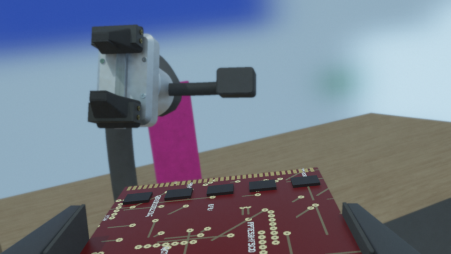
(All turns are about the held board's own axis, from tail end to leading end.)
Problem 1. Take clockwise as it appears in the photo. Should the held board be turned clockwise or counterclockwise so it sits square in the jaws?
clockwise
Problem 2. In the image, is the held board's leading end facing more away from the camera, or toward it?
away
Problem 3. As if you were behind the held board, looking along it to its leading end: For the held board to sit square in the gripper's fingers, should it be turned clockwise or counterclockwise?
clockwise
